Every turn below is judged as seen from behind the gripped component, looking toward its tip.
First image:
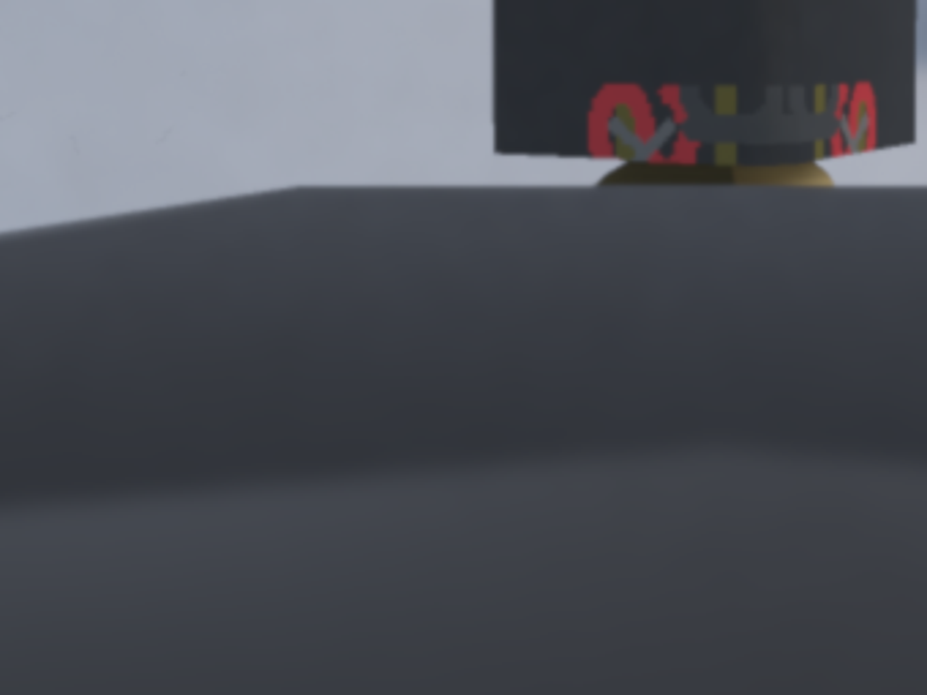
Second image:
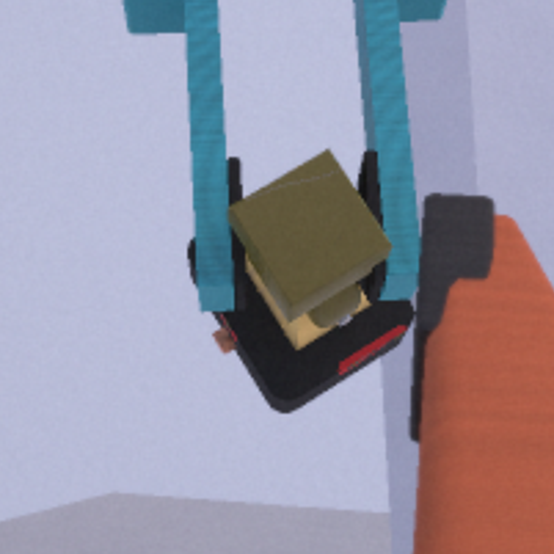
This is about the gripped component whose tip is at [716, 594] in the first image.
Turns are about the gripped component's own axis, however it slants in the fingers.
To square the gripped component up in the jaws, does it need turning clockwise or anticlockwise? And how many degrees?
Anticlockwise, 28.2°
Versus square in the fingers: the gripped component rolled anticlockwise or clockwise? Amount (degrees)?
Clockwise, 28.2°
